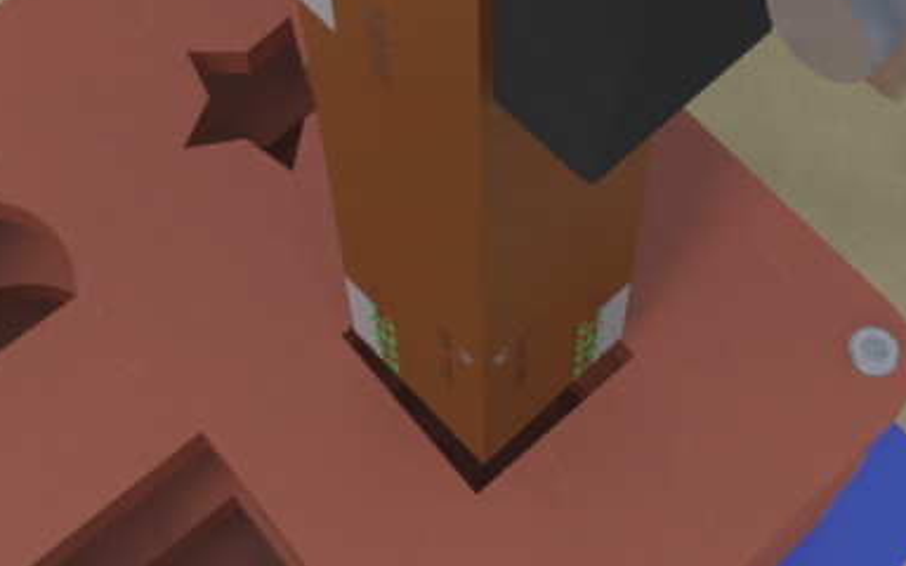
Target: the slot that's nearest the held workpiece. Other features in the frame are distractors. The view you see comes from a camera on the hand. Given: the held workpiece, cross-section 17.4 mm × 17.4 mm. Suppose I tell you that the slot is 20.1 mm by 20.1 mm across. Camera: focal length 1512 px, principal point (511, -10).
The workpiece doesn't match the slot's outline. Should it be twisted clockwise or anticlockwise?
clockwise

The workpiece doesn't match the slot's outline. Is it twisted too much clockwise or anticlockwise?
anticlockwise

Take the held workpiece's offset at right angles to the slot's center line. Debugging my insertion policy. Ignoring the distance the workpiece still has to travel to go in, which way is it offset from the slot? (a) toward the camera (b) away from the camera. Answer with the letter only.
a

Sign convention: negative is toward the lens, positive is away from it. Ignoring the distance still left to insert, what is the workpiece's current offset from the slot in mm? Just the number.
-1.1

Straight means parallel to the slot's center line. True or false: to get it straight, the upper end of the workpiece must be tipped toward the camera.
True

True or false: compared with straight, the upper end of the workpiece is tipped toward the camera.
False
